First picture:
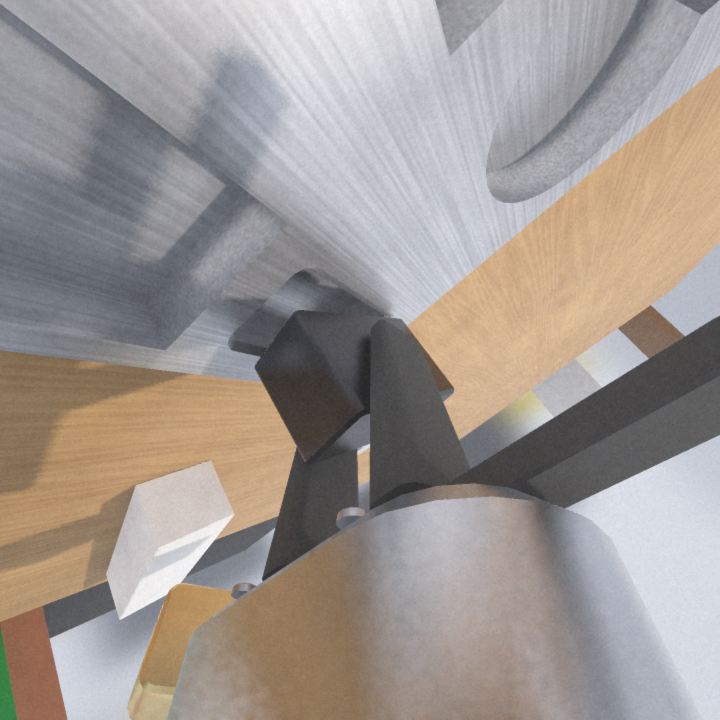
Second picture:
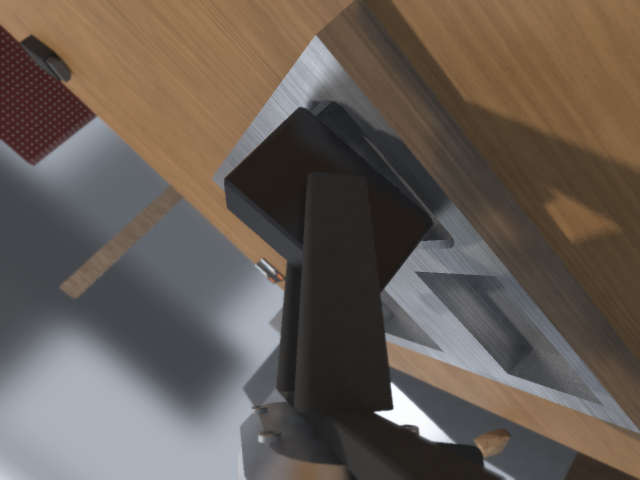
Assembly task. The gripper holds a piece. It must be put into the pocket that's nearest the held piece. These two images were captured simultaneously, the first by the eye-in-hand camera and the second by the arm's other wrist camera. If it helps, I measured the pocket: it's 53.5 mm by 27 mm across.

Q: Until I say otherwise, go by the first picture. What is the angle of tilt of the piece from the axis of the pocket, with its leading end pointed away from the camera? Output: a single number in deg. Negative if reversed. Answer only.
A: 0.0
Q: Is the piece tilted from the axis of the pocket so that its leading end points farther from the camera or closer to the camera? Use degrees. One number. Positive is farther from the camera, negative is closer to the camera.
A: 0.0
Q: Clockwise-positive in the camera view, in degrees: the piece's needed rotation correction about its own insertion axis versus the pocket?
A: 15.7°
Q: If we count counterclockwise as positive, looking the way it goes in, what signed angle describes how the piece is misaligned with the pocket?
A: 15.7°
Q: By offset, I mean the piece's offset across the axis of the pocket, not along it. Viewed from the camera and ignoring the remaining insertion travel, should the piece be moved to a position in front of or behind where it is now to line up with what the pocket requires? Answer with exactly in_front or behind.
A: in_front
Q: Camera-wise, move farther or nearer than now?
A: Nearer
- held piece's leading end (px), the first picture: (335, 339)
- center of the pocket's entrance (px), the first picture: (323, 330)
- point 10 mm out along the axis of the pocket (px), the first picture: (340, 356)
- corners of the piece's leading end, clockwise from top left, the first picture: (295, 309), (399, 318), (361, 358), (254, 365)
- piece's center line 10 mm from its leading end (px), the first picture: (351, 364)
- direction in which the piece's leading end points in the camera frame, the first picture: [-0.52, -0.77, 0.36]
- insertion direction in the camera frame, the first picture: [-0.52, -0.77, 0.36]
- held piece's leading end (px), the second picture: (357, 177)
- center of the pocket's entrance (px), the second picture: (372, 185)
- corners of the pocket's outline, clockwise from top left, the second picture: (297, 131), (332, 101), (453, 243), (400, 246)
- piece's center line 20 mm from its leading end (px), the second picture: (315, 224)
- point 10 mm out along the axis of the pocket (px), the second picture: (352, 207)
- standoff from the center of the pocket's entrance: 2 mm
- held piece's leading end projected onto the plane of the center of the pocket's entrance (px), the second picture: (361, 173)
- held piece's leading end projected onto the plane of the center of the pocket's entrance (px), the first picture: (332, 334)
